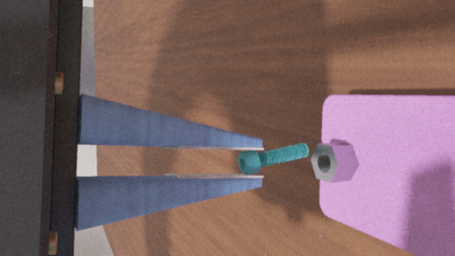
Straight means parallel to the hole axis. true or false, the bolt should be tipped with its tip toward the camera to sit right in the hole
false
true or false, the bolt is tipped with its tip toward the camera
true
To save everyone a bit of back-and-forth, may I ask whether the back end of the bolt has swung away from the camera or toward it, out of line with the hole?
Away
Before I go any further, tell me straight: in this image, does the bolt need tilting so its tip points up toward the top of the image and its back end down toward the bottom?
No
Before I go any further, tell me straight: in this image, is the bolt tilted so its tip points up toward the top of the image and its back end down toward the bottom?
Yes
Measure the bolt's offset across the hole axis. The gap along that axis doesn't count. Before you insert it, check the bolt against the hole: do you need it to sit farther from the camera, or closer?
Closer
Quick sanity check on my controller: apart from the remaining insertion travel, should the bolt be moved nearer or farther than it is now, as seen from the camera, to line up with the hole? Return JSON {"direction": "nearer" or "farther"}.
{"direction": "nearer"}
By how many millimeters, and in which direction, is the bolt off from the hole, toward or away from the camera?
9 mm away from the camera
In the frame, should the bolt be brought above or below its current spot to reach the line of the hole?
Below
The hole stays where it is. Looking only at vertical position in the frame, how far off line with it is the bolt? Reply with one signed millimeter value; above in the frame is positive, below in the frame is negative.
+5 mm
